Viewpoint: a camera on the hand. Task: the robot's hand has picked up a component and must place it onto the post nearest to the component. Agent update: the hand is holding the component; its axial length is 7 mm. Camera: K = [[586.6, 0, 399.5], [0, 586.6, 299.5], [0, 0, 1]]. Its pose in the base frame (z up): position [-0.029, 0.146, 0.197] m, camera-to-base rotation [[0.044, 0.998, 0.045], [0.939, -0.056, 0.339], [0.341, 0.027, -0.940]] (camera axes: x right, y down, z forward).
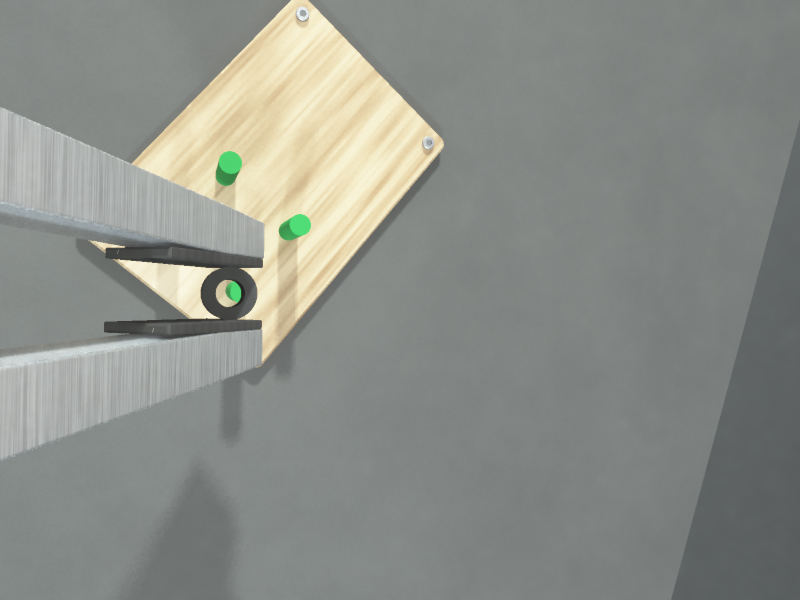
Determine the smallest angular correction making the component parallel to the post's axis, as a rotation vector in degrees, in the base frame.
[3, 1, 0]
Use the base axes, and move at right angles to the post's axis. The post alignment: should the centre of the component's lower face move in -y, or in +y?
+y
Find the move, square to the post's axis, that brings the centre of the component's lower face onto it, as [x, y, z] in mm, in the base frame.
[0.2, 5.1, 0.0]
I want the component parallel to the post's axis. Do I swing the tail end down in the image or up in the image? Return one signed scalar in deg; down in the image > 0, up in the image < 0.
1.2
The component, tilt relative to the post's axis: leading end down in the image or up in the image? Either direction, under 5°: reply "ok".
ok
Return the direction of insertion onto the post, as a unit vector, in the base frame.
[0.00, 0.00, -1.00]
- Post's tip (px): [241, 291]
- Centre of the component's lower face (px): [227, 293]
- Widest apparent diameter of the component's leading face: 53 px
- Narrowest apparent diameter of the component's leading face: 51 px
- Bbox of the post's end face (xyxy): [230, 280, 253, 303]
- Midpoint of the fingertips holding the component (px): [234, 293]
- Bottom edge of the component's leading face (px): [227, 318]
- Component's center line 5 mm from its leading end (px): [229, 293]
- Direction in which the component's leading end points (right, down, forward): [-0.39, -0.01, 0.92]
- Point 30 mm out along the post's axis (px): [253, 293]
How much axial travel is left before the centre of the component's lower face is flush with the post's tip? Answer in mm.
Hard to tell when looking along the axis: about 9 to 27 mm. A look from the side would help.
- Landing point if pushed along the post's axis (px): [223, 292]
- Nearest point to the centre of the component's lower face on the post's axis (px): [248, 293]
